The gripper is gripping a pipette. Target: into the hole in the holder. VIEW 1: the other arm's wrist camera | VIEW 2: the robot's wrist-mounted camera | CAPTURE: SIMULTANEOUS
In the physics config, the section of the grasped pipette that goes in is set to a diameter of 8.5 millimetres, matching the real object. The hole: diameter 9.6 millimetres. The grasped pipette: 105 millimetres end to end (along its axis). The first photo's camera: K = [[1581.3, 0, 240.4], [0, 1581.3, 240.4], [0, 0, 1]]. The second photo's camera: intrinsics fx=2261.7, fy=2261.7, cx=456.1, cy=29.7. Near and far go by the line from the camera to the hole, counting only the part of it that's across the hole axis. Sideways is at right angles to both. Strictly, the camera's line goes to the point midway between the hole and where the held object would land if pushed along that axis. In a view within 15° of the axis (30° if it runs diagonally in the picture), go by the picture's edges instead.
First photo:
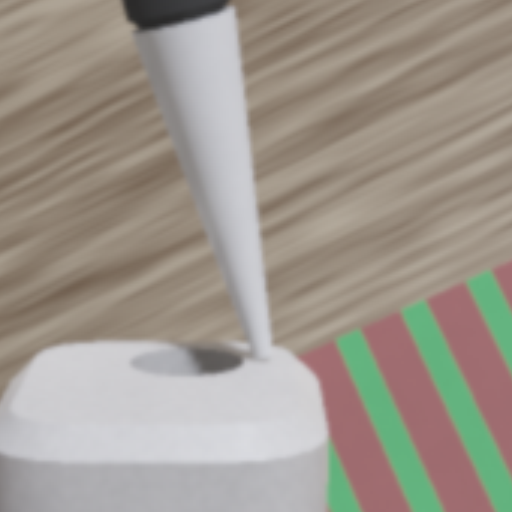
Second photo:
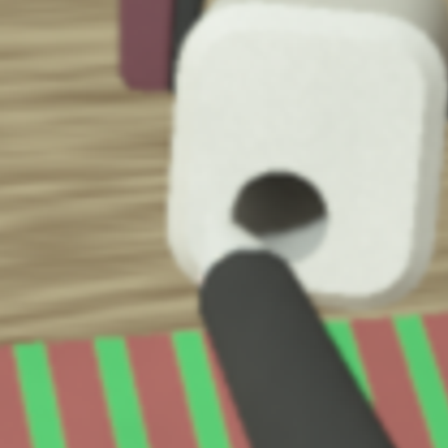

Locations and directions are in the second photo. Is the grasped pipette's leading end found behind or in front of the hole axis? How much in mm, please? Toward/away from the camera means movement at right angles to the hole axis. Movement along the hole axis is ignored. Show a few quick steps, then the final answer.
The second photo: tip at [213, 220], hole at [279, 218]
The first photo: tip at [262, 355], hole at [186, 361]
Let g be the gap along the axis, d the offset away from the second photo's camera, and s the offset to the right in the second photo
s ≈ -5.7 mm
In the second photo it looks 2.5 mm out along the axis: 0.28 g + 0.96 d + 0.05 s = 2.5
In the first photo it looks 0.5 mm out along the axis: 0.97 g + 0.23 d + 0.09 s = 0.5
Solving: g = 0.4 mm, d = 2.8 mm
Final answer: behind, 2.8 mm

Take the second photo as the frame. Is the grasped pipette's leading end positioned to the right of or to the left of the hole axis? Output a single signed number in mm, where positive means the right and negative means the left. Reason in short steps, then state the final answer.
Tip at [213, 220], hole at [279, 218]
Gap along the axis ≈ 0.3 mm
Pushed straight in, it lands at [213, 219]
Its miss has a component of 59.6 px to the left
Scale that way ≈ 10.41 px/mm
Offset = 59.6 / 10.41 = 5.7 mm
Final answer: -5.7

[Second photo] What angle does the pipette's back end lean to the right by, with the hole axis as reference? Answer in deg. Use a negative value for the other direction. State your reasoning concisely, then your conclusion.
Tip at [213, 220]
50 mm back along its center line: [281, 365]
If it were straight, that would be at [126, 395]
The difference has a component of 130.2 px to the right
At about 13.43 px/mm, that's 130.2 / 13.43 = 9.7 mm
Its back end leans asin(9.7 / 50) = 11° that way, so its tip points to the left
Final answer: 11

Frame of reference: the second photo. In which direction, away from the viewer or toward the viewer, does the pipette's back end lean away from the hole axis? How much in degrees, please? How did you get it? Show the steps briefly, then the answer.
Tip at [213, 220]
50 mm back along its center line: [281, 365]
If it were straight, that would be at [126, 395]
The difference has a component of 82.9 px toward the viewer
At about 12.79 px/mm, that's 82.9 / 12.79 = 6.5 mm
Its back end leans asin(6.5 / 50) = 7° that way, so its tip points away from the viewer
Final answer: toward, 7°
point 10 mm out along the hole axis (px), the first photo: [186, 243]
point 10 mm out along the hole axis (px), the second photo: [268, 246]
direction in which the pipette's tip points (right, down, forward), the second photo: [-0.21, -0.13, 0.97]
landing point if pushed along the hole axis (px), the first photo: [262, 359]
